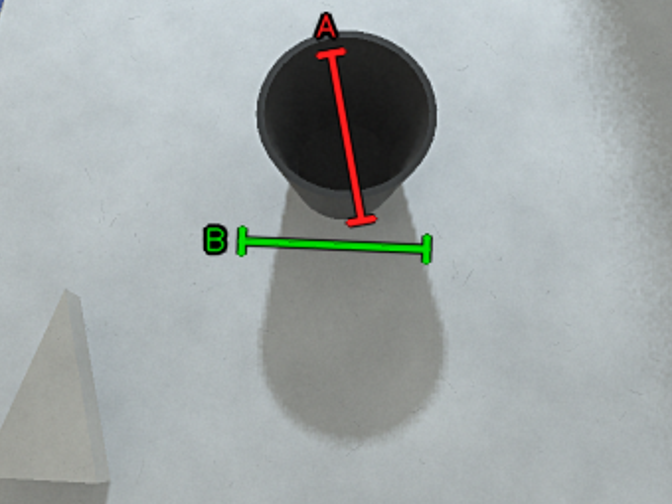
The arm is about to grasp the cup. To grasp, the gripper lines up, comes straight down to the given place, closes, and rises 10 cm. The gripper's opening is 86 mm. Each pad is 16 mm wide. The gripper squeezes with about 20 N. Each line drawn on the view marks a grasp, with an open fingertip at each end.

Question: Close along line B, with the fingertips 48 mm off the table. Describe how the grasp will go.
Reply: The fingers miss it, and close on air.
